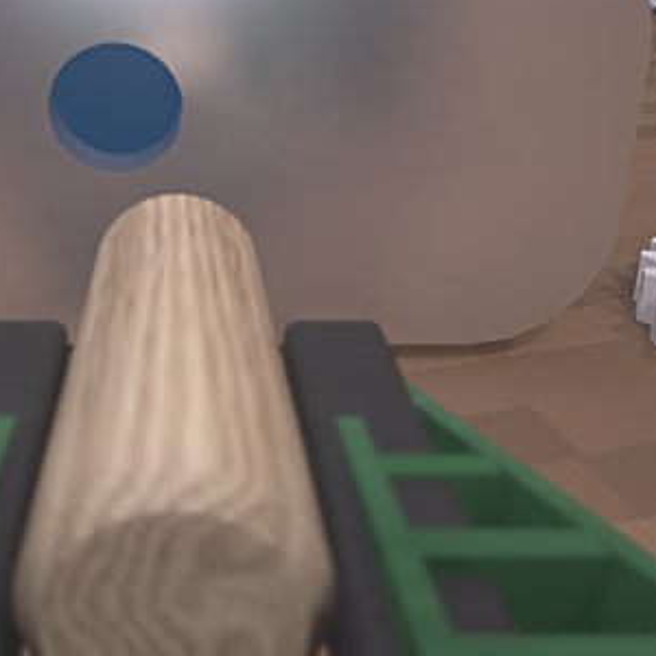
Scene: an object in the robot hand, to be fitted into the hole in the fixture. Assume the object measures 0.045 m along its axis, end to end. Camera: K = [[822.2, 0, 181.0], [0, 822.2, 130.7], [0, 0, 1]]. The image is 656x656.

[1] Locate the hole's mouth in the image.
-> [115, 109]

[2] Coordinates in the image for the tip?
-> [177, 265]

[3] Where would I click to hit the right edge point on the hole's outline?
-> [182, 116]

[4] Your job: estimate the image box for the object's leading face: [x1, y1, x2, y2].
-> [113, 205, 240, 324]

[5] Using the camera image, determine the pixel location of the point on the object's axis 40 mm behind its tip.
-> [174, 551]

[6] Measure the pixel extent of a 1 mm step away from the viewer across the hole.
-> 7.4

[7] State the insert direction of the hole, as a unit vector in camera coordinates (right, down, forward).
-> [-0.01, -0.30, 0.96]

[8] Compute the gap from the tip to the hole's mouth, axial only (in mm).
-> 26 mm

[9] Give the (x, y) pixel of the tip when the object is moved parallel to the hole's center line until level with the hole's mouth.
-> [177, 175]

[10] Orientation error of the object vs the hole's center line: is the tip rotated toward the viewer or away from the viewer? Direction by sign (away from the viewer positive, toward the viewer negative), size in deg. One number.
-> 4

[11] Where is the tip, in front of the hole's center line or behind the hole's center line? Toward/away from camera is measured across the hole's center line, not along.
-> behind

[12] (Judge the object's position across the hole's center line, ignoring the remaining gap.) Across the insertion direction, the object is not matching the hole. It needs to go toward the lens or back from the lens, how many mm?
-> Toward the lens, 8 mm.
